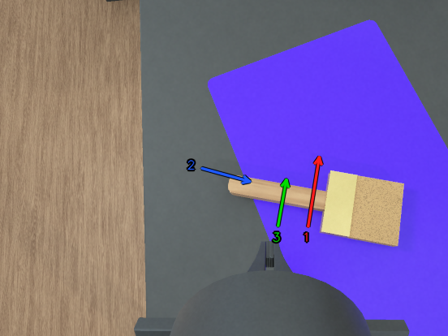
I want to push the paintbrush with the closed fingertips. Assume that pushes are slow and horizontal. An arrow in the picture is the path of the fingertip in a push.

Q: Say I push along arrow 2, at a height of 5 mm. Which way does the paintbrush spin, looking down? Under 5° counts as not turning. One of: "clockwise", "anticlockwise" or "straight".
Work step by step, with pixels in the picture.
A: The push goes from [202, 168] to [249, 181].
In the picture, it goes mostly right.
The center of mass is at [332, 202].
The push's line passes through the center of mass.
Pushing right, through the center of mass, slides it with almost no turn.
Answer: straight
